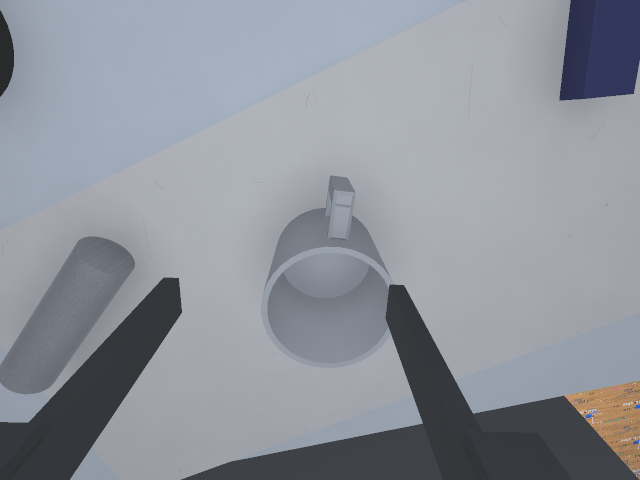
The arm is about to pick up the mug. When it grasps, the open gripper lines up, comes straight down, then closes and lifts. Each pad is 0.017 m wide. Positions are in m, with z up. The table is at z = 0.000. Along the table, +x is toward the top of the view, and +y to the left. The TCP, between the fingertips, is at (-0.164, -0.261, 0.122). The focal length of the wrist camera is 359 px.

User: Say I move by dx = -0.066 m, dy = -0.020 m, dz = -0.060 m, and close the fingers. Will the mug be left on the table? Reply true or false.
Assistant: true

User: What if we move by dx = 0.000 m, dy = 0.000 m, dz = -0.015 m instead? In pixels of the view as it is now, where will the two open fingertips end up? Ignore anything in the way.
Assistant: (191, 280) and (381, 286)

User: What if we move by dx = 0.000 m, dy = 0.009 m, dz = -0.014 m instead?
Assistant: (171, 281) and (362, 287)

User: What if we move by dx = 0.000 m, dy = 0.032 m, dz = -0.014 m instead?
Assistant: (124, 281) and (315, 287)

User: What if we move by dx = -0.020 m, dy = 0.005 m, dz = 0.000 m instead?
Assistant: (176, 332) and (374, 338)
